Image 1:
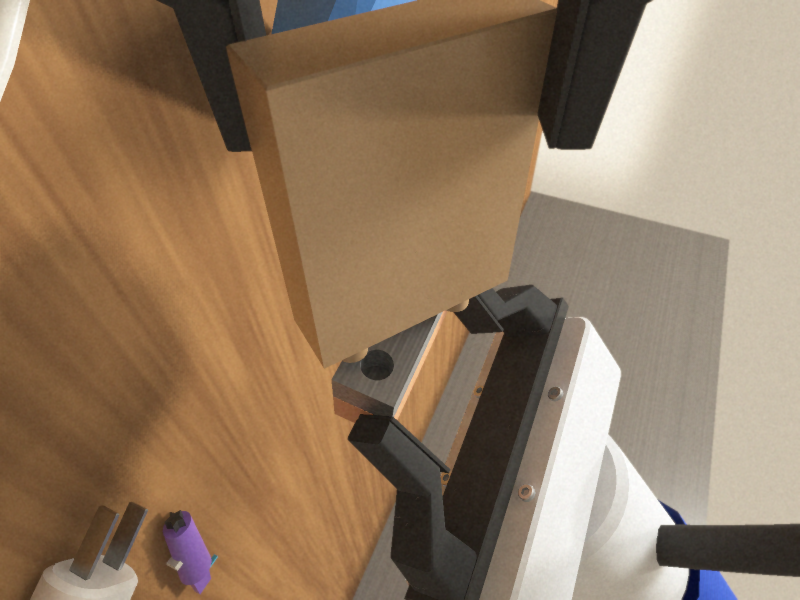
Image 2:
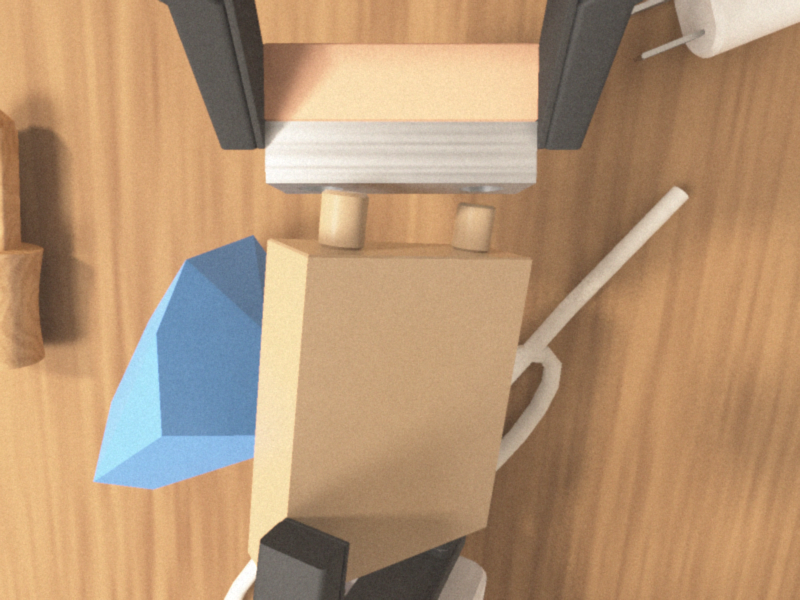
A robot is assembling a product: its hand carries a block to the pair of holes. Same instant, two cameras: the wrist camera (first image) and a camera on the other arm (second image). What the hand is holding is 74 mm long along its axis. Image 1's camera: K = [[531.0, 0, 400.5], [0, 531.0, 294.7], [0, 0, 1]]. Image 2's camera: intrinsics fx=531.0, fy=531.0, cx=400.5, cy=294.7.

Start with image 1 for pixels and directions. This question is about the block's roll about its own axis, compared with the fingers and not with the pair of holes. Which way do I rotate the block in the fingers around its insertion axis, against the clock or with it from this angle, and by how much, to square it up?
With the clock, 32°
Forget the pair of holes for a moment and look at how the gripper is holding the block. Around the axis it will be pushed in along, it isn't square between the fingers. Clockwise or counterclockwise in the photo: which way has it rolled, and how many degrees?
counterclockwise, 32 degrees
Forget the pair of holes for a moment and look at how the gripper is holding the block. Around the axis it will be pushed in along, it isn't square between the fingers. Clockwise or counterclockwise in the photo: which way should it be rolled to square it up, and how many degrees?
clockwise, 32 degrees
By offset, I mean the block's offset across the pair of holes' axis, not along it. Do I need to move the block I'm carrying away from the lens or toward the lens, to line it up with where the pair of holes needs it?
I need to move it away from the lens.
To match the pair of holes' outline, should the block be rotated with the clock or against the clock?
against
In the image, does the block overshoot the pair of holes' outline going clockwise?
Yes.
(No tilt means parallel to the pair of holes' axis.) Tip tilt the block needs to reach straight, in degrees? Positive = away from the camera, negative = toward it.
+9°
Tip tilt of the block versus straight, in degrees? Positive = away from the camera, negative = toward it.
-9°
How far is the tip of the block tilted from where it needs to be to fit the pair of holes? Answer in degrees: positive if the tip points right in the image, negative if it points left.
+6°
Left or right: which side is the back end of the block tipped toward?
Left
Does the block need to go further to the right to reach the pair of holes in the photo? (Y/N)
N
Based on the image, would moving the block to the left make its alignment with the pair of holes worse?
No
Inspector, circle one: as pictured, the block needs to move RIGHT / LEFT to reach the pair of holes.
Left
